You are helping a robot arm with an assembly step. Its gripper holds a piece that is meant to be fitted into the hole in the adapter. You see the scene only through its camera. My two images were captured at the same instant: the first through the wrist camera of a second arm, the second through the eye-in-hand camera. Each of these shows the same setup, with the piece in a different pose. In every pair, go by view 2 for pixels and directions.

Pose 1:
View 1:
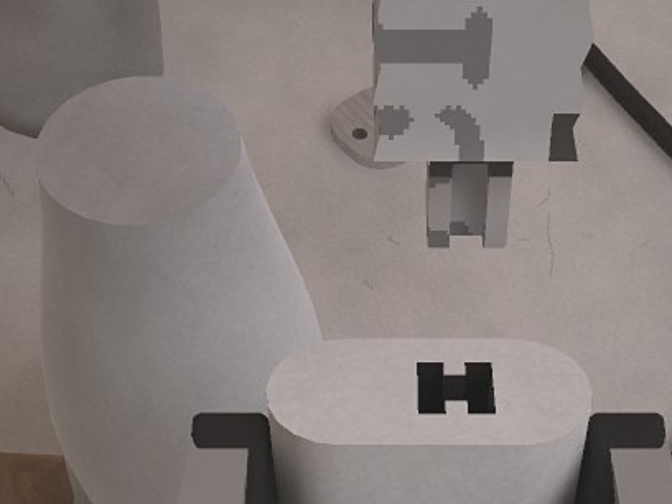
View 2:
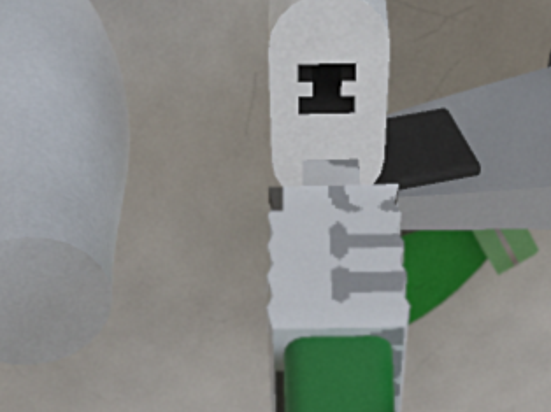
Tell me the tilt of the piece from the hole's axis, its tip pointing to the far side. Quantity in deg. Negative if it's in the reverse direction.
0.0
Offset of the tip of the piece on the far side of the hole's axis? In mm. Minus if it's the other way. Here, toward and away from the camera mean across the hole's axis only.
0.0
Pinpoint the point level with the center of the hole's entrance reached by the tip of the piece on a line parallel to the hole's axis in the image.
[326, 89]

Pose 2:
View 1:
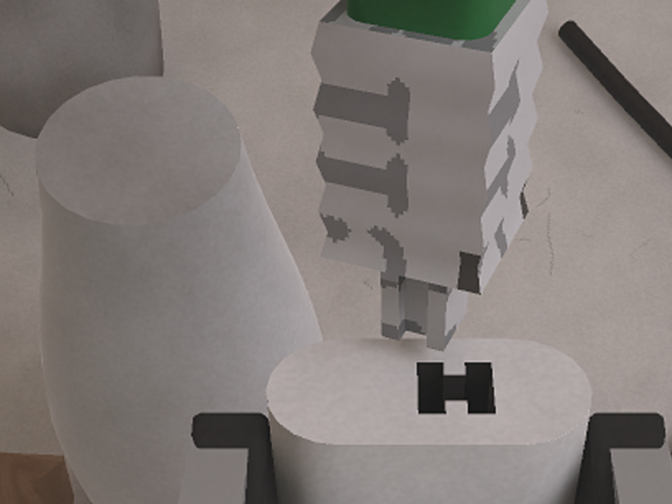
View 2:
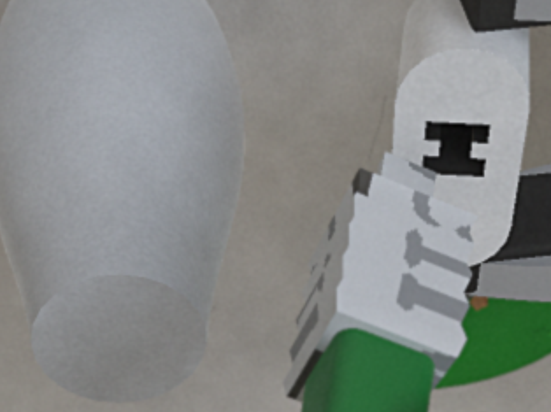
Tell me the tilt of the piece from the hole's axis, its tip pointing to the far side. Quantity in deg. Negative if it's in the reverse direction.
0.1
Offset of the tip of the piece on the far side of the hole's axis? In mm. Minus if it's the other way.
3.1
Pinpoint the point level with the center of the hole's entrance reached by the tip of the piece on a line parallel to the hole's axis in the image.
[400, 167]

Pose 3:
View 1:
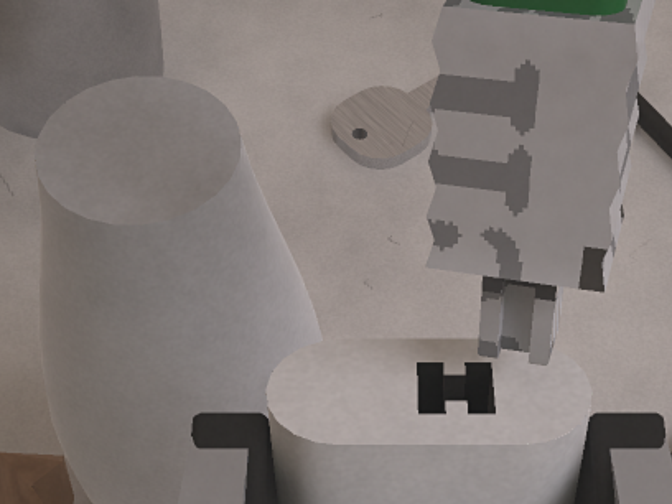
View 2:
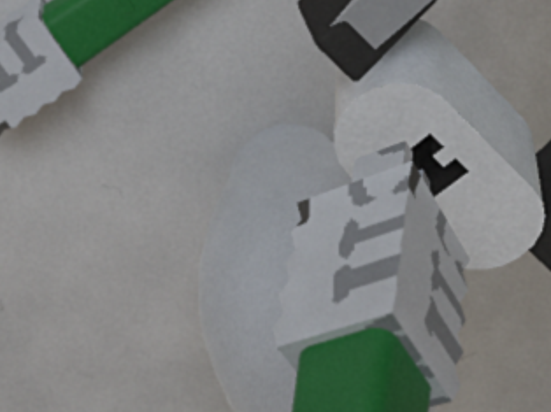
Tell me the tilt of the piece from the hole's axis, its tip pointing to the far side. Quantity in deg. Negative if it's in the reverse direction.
-4.4
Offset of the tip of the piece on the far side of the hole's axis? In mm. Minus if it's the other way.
-4.3
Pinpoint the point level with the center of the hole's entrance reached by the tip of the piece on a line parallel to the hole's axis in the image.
[392, 143]

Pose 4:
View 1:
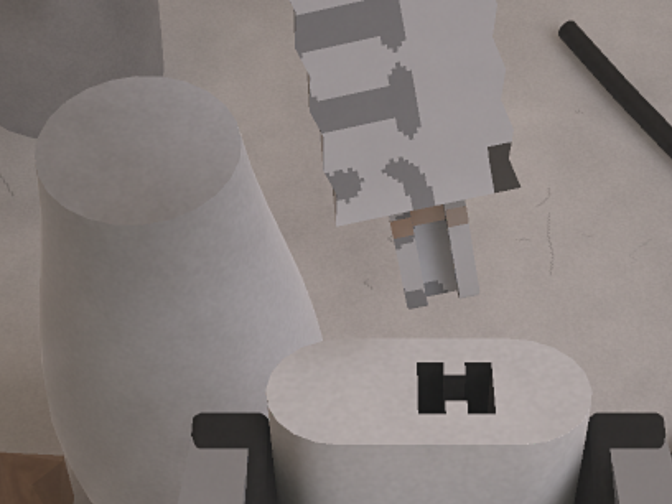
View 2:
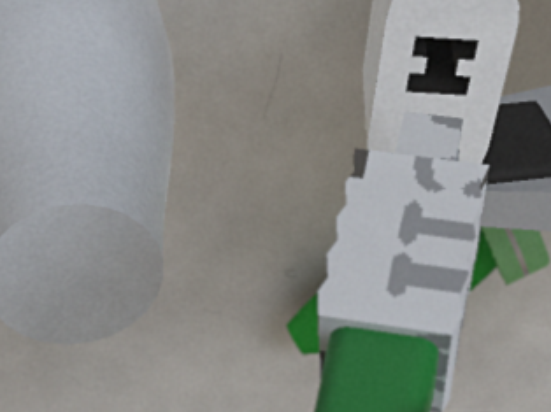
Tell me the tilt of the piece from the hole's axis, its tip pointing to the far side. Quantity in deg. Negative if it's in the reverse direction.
-7.4
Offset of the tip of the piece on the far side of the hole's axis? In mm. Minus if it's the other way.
1.3
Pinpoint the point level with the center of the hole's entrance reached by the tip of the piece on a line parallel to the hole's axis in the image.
[425, 79]

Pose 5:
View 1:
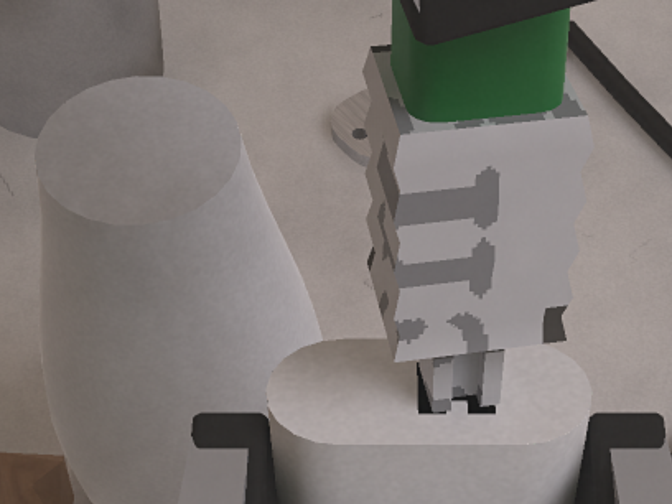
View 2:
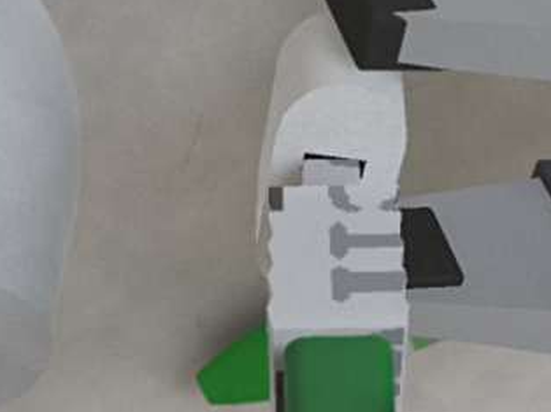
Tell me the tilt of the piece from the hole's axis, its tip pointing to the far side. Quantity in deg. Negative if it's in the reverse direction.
-0.4
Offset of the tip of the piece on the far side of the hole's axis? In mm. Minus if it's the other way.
-0.3
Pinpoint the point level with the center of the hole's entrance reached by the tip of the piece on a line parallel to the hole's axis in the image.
[330, 180]

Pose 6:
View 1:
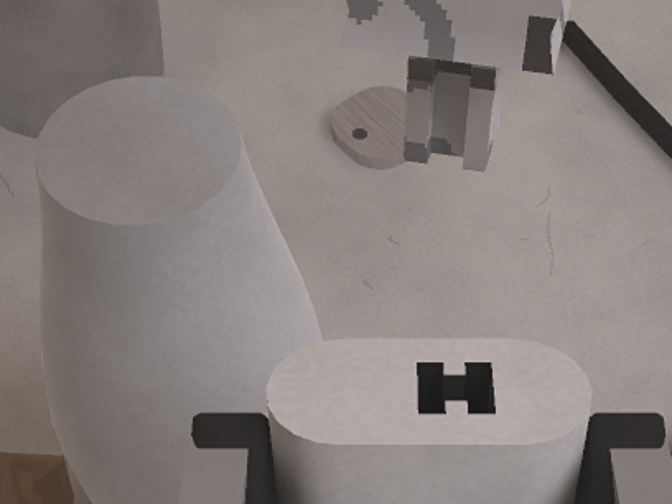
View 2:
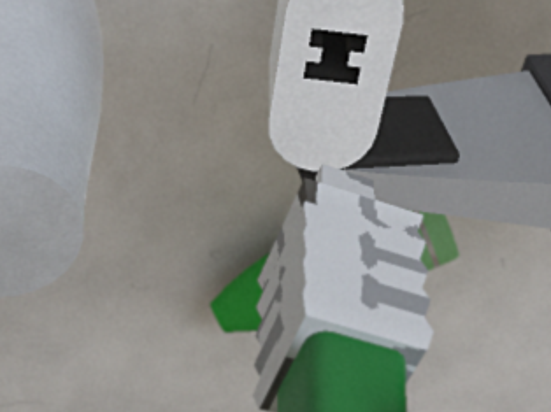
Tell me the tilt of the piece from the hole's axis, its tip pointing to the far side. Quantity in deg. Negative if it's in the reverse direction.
2.1
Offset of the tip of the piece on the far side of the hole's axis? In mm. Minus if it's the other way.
1.4
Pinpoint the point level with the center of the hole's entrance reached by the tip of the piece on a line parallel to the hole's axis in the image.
[332, 66]
